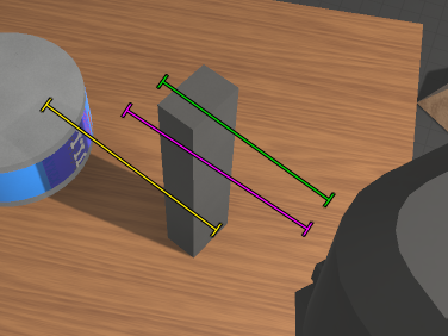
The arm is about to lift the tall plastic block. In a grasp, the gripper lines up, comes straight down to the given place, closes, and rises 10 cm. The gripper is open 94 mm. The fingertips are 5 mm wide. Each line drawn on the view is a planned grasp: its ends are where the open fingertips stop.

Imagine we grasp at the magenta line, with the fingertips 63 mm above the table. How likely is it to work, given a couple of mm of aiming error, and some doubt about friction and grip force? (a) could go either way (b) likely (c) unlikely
b
